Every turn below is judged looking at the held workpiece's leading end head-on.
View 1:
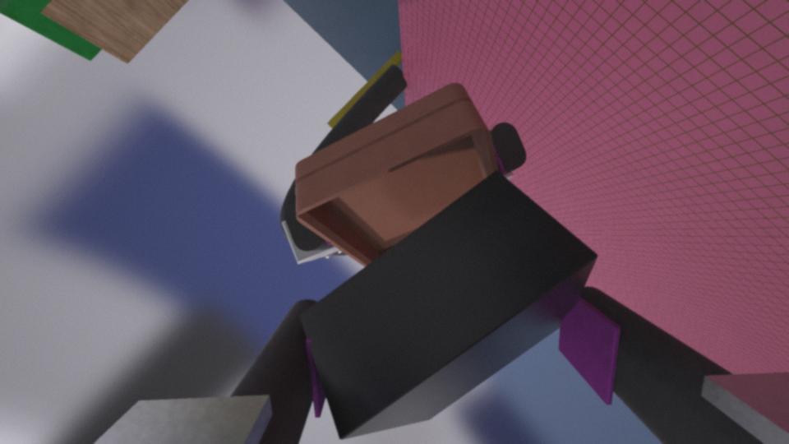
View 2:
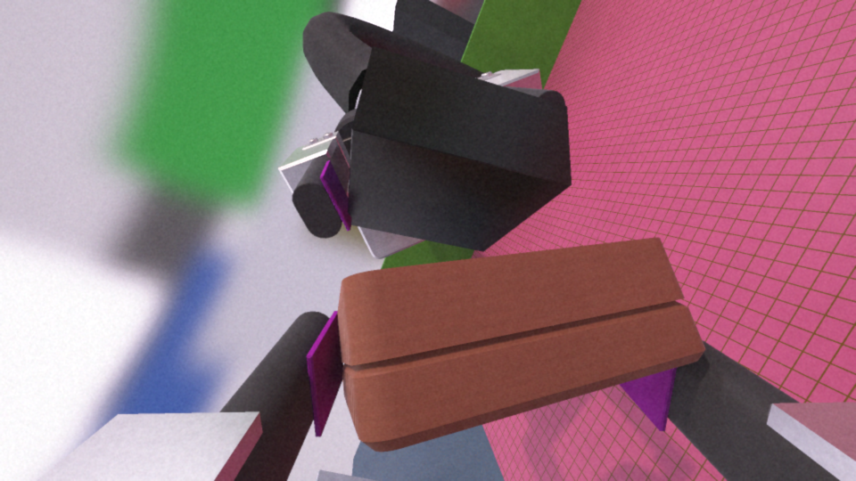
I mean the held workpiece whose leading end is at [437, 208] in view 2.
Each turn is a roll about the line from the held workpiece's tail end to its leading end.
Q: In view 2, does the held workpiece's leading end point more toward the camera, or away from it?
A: Toward
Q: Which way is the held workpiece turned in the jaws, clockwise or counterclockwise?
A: Clockwise
